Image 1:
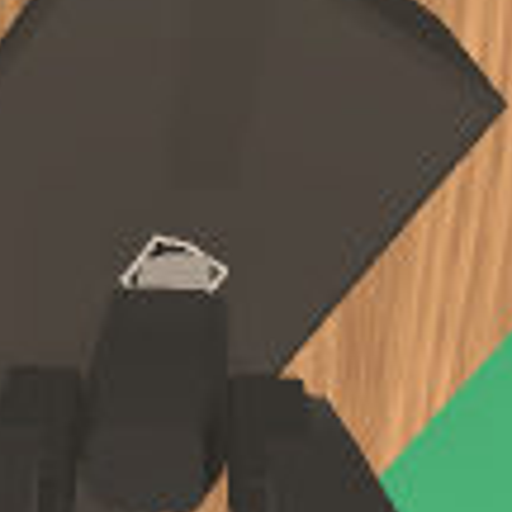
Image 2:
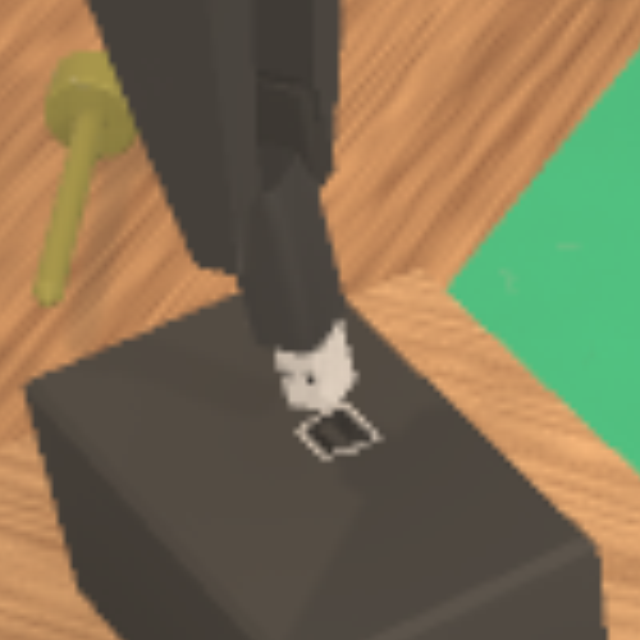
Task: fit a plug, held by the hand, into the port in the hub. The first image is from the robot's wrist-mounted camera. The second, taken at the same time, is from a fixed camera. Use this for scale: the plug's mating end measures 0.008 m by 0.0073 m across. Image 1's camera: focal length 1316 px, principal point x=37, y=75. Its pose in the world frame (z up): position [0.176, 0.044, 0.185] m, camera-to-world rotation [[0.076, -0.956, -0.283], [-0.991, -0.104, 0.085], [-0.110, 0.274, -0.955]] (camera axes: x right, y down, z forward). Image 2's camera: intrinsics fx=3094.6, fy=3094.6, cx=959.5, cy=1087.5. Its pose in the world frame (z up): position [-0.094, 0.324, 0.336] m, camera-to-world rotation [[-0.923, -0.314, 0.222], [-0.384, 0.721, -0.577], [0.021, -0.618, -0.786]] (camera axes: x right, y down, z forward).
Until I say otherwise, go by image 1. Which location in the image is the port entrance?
x=171, y=279

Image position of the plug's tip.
x=175, y=287

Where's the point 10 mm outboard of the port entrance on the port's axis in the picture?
x=169, y=319

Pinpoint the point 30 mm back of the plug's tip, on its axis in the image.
x=153, y=422

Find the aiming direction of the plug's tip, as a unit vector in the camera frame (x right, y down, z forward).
[0.16, -0.23, 0.96]

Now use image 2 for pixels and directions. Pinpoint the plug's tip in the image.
x=318, y=392

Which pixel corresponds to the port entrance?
x=336, y=432

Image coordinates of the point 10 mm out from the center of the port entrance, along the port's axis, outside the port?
x=326, y=376

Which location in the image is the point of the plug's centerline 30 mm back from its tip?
x=272, y=216

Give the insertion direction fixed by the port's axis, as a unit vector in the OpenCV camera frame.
[-0.02, 0.62, 0.79]

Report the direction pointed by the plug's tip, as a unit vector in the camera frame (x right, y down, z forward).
[0.03, 0.59, 0.81]

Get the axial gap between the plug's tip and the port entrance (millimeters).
6.3 mm

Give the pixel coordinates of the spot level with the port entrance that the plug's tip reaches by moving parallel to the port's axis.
x=324, y=427

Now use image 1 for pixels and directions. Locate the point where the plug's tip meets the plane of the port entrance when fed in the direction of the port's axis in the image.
x=176, y=263

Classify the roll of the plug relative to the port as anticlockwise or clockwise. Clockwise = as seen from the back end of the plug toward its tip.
Anticlockwise

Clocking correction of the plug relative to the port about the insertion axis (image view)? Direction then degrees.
CW 34 deg

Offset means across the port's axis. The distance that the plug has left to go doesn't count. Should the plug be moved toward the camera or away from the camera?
away from the camera

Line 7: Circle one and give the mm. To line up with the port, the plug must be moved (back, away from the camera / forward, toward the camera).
Back, away from the camera, 2.1 mm

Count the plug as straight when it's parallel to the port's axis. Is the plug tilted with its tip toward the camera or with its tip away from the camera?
It's tilted 2° with its tip away from the camera.

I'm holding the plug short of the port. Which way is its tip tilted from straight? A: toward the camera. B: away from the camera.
B

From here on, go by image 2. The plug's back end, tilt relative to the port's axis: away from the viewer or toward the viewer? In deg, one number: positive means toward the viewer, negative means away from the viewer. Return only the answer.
1

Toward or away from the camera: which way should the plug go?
Toward the camera

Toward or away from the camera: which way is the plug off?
Away from the camera
